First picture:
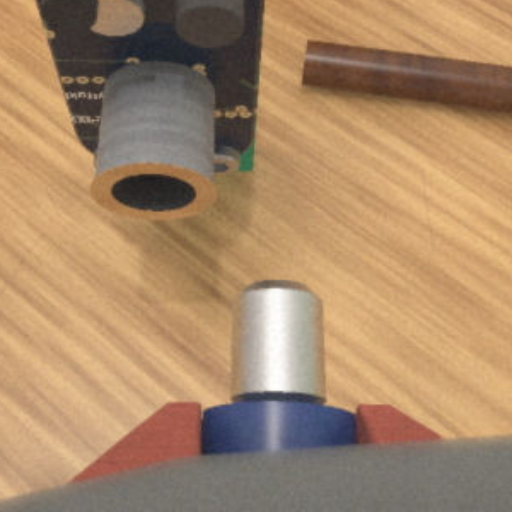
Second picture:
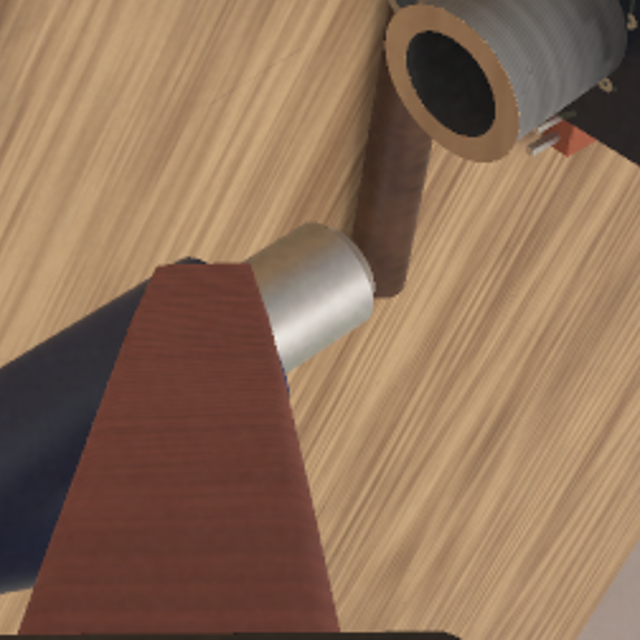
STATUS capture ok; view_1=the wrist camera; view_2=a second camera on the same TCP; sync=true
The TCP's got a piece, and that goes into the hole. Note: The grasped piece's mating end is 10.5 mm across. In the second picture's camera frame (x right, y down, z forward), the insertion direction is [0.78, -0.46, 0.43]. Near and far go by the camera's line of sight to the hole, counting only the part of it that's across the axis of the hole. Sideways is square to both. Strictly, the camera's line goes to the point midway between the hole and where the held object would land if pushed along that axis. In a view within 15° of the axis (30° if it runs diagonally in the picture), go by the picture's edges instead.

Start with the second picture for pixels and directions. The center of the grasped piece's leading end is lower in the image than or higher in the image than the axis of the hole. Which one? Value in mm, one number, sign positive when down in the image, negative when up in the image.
8.0

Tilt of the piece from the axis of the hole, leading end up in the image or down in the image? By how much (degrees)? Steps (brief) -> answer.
Leading end at [346, 264]
30 mm back along its center line: [80, 435]
If it were straight, that would be at [88, 448]
The difference has a component of 15.5 px up in the image
At about 12.1 px/mm, that's 15.5 / 12.1 = 1.3 mm
Its rear end leans asin(1.3 / 30) = 2° that way, so its leading end points down in the image
=> down, 2°

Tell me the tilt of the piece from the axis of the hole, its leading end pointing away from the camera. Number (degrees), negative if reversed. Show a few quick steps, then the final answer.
Leading end at [346, 264]
30 mm back along its center line: [80, 435]
If it were straight, that would be at [88, 448]
The difference has a component of 0.4 px away from the camera
At about 3.39 px/mm, that's 0.4 / 3.39 = 0.1 mm
Its rear end leans asin(0.1 / 30) = 0° that way
=> 0

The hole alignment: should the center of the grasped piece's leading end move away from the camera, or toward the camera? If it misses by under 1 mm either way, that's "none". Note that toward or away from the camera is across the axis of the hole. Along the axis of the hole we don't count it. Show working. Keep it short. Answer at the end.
The second picture: leading end at [346, 264], hole at [449, 84]
The first picture: leading end at [277, 289], hole at [153, 193]
Let g be the gap along the axis, d the offset away from the second picture's camera, and s the offset downward in the second picture
s ≈ 8.0 mm
In the second picture it looks 17.1 mm out along the axis: 0.82 g + 0.57 d - 0.02 s = 17.1
In the first picture it looks 15.1 mm across the axis (right is positive): 0.88 d + 0.48 s = 15.1
Solving: g = 12.2 mm, d = 12.8 mm
=> toward
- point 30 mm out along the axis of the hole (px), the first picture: [138, 451]
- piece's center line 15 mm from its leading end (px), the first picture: [278, 425]
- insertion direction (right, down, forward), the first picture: [0.01, -0.84, 0.54]
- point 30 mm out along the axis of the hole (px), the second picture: [192, 256]
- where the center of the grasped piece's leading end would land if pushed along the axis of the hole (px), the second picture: [438, 199]
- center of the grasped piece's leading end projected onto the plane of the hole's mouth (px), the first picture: [274, 196]
